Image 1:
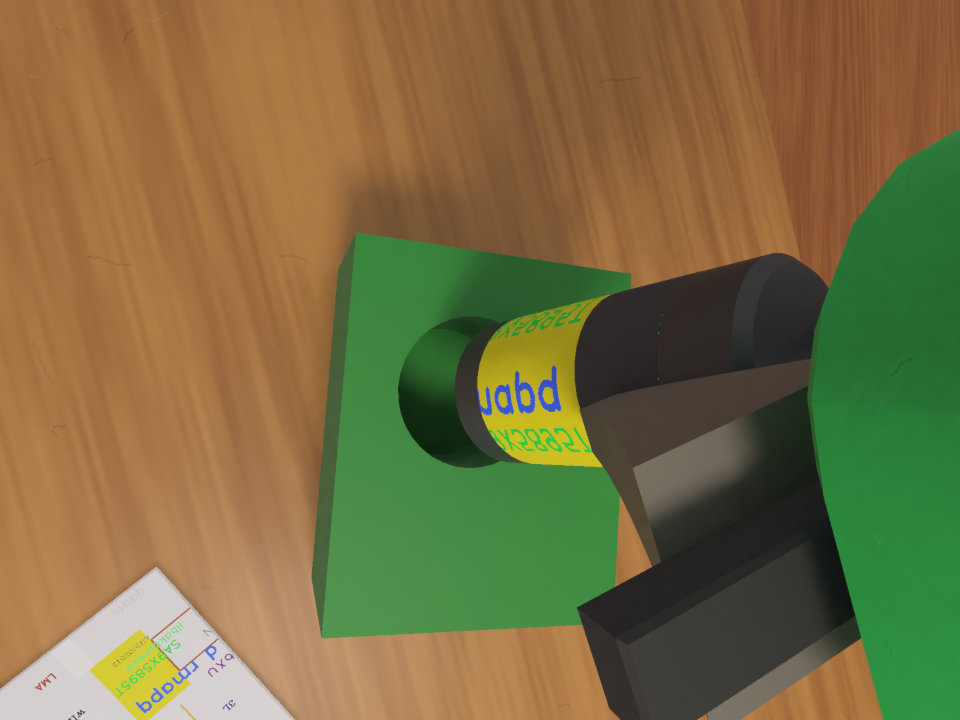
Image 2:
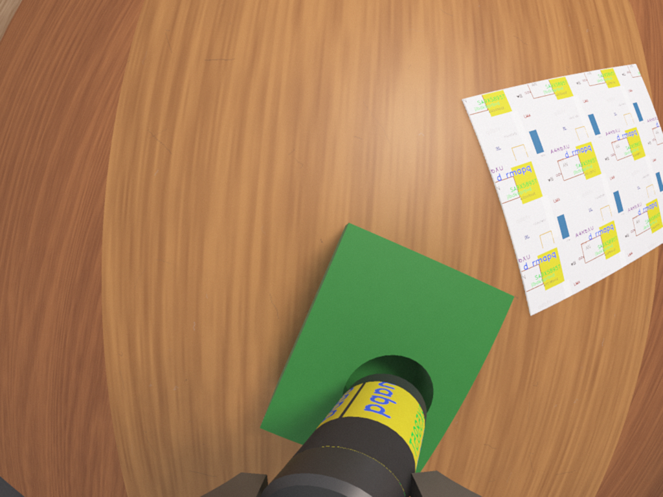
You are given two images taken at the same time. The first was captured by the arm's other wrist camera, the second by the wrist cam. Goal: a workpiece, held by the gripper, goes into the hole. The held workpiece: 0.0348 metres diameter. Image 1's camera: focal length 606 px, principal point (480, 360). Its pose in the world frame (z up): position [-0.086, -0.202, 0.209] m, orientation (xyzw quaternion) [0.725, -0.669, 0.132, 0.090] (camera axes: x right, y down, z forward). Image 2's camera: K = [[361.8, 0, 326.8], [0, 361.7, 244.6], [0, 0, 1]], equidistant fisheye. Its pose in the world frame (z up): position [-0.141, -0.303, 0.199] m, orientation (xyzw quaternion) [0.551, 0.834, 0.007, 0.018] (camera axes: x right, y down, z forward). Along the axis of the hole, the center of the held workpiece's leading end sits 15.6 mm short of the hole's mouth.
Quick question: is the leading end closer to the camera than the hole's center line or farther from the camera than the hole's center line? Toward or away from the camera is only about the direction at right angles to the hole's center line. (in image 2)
closer
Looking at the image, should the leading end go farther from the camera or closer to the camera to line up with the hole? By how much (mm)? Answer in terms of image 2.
farther, 2.5 mm
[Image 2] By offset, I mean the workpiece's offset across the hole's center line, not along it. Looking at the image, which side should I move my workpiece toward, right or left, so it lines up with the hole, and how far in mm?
Right, 3.4 mm
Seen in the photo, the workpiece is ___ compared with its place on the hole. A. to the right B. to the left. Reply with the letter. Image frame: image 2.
B
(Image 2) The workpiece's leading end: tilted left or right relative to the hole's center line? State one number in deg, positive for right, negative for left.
17
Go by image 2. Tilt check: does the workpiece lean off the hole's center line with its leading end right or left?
right
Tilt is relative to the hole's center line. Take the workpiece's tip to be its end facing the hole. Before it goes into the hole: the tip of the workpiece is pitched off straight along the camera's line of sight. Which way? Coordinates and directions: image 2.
Away from the lens
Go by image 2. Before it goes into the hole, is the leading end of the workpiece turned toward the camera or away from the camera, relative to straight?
away
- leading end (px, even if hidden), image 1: (508, 392)
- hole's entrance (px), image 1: (473, 391)
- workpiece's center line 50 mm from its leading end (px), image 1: (677, 374)
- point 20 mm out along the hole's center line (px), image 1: (498, 392)
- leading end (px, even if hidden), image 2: (384, 411)
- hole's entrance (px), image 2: (388, 397)
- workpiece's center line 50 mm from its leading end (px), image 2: (350, 481)
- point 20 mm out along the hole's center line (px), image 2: (395, 418)
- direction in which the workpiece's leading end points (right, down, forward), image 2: [0.33, 0.00, 0.94]
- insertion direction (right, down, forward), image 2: [0.02, -0.03, 1.00]
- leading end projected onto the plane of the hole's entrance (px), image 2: (379, 395)
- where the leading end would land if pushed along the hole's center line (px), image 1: (487, 391)
